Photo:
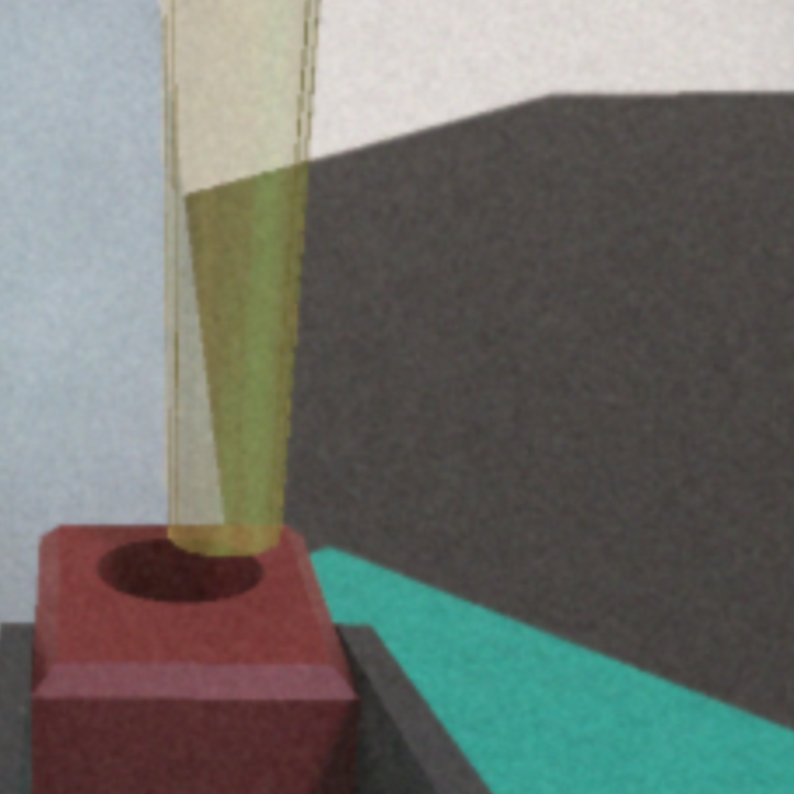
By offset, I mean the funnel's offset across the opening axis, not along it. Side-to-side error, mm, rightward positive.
3.8 mm
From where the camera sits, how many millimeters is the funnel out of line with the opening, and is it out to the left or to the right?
3.8 mm, to the right
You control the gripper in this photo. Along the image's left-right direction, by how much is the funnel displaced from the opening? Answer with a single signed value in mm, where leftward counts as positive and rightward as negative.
-3.8 mm
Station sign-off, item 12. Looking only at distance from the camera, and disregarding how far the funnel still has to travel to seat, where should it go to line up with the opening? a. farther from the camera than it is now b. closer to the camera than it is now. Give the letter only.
a
